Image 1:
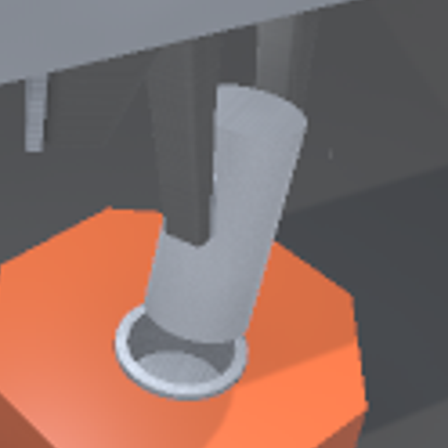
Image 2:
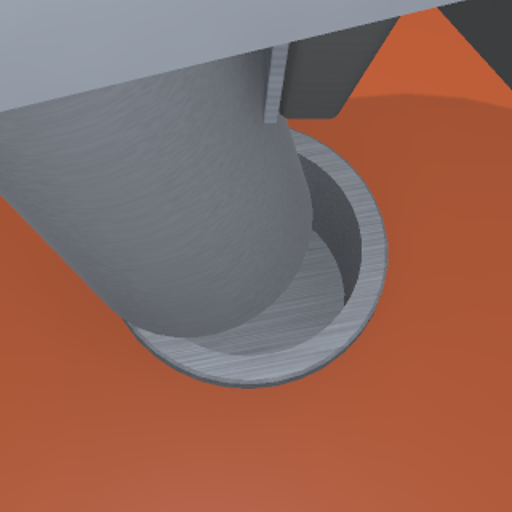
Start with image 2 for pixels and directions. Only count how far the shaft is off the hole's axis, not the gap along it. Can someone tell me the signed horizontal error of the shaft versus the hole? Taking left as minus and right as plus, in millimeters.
-7 mm

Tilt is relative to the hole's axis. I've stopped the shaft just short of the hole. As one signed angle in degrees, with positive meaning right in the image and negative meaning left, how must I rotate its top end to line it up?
12°

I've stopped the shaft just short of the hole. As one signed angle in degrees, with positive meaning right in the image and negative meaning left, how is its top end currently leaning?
-12°
